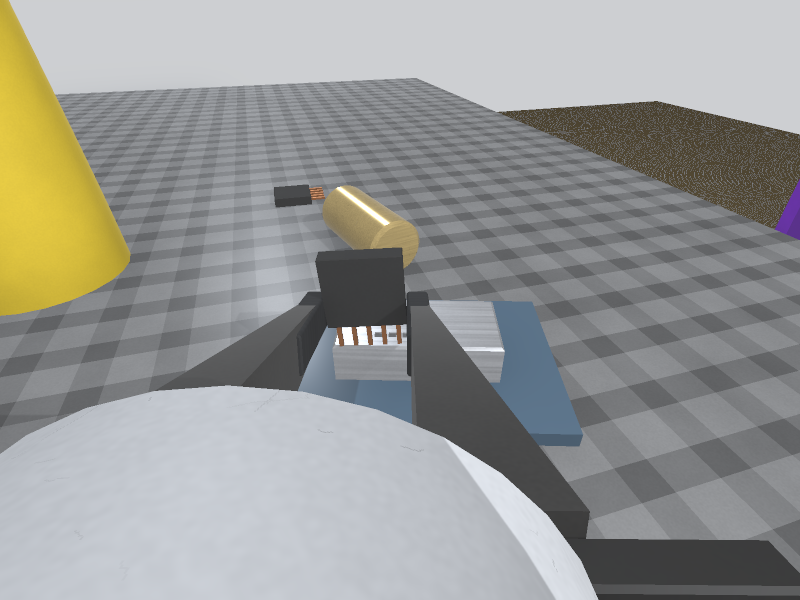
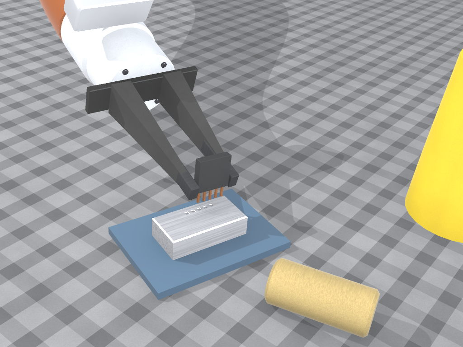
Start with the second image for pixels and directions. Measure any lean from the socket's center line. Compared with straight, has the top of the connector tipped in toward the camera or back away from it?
It has tipped 2 degrees back away from the camera.

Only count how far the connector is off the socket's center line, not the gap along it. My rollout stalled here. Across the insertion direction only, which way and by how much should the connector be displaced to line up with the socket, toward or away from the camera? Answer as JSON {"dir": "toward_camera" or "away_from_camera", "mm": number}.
{"dir": "toward_camera", "mm": 12.1}

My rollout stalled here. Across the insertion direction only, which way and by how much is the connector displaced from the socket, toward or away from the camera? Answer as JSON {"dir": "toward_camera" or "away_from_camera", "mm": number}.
{"dir": "away_from_camera", "mm": 12.1}

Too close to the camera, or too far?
Too far.

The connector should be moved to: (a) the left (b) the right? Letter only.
a

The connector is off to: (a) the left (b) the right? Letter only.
b

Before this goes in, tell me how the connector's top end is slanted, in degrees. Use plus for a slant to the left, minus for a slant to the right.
-3°

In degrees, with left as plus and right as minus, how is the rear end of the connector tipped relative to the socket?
-3°
